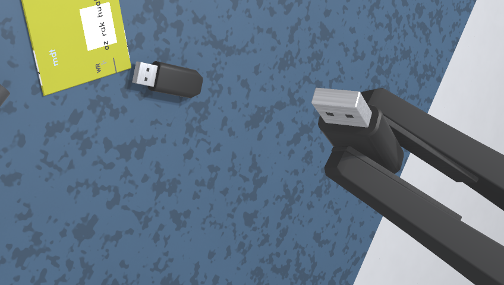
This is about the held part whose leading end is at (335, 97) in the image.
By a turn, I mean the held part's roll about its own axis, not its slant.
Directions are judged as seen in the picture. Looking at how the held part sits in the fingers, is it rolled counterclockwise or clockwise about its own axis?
counterclockwise
